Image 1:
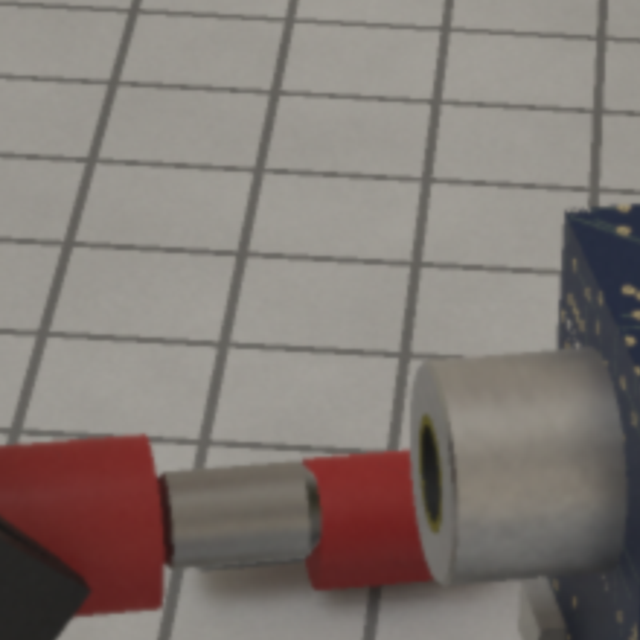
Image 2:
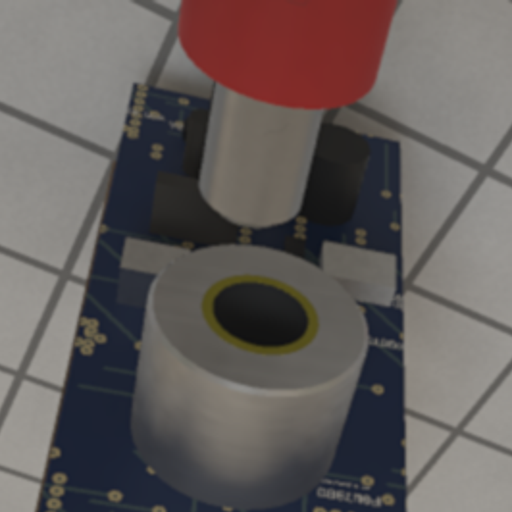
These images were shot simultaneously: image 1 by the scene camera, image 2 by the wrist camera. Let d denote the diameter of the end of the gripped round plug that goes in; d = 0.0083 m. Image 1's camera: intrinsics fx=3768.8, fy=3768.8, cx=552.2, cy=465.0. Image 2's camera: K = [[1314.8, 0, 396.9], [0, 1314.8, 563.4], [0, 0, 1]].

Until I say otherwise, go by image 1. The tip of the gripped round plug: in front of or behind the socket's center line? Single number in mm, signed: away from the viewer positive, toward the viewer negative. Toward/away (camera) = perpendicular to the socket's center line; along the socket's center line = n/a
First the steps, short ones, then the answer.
Image 1: tip at (315, 508), socket at (430, 473)
Image 2: tip at (248, 205), socket at (260, 314)
Let g be the gap along the axis, d the offset away from image 1's camera, and s the offset downward in image 1
s ≈ 2.1 mm
In image 1 it looks 10.0 mm out along the axis: 0.98 g + 0.18 d = 10.0
In image 2 it looks -3.0 mm across the axis (right is positive): 0.78 d - 0.63 s = -3.0
Solving: g = 10.6 mm, d = -2.2 mm
Final answer: -2.2
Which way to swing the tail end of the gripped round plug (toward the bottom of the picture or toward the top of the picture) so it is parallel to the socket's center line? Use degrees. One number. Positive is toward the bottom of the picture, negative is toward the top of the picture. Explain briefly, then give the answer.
Tip at (315, 508)
20 mm back along its center line: (81, 528)
If it were straight, that would be at (81, 528)
The difference has a component of 0.0 px toward the bottom of the picture
At about 11.87 px/mm, that's 0.0 / 11.87 = 0.0 mm
Its tail end leans asin(0.0 / 20) = 0° that way
Final answer: 0
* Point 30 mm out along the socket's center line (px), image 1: (83, 502)
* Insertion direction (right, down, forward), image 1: [0.97, -0.08, 0.21]
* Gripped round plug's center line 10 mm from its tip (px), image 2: (269, 97)
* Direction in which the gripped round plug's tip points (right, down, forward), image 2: [-0.25, 0.62, 0.75]
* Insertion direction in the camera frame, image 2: [-0.25, 0.62, 0.75]
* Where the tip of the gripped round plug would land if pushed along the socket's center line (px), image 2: (228, 303)
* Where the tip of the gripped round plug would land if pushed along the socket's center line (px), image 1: (437, 497)
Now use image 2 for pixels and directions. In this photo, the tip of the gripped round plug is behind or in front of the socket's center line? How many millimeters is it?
Behind, 0.4 mm
